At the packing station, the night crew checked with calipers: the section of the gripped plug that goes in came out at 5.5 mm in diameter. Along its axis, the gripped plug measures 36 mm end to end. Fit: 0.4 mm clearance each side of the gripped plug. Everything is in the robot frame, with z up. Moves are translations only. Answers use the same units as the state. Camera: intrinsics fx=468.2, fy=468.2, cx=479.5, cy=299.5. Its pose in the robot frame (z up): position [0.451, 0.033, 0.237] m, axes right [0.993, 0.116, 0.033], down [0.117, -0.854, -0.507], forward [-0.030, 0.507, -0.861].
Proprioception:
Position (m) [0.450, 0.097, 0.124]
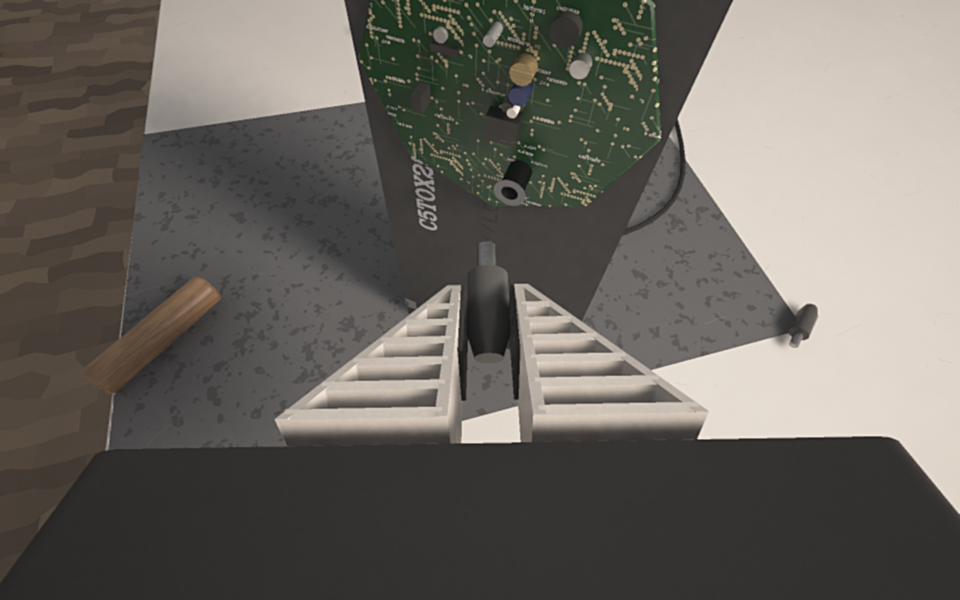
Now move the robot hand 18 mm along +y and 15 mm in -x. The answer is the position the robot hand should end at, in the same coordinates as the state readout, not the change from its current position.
[0.435, 0.115, 0.124]
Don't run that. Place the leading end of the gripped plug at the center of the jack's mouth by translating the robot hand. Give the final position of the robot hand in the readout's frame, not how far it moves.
[0.455, 0.127, 0.116]
